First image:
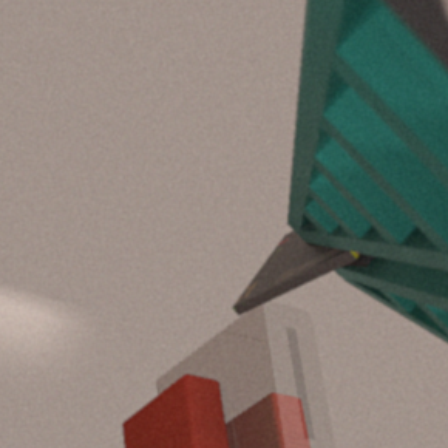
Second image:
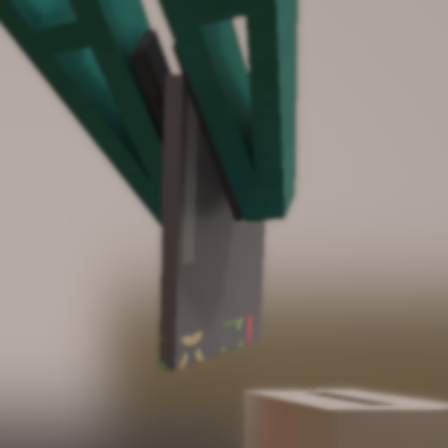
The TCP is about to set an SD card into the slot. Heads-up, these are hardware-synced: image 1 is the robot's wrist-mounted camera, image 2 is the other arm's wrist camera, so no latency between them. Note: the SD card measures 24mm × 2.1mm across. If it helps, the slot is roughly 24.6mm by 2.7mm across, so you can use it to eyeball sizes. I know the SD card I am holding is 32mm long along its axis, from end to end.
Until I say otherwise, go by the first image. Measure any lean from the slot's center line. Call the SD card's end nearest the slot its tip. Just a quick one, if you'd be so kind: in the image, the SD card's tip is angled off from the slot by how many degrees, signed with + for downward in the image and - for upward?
-8°

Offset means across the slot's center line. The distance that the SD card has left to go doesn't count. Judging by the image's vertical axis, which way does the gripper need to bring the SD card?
Down

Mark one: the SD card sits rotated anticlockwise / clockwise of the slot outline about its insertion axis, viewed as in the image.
clockwise

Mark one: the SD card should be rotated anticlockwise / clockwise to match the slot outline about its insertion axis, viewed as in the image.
anticlockwise

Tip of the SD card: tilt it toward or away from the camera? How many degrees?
Toward, 6°

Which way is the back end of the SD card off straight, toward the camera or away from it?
Toward the camera, by 6°.
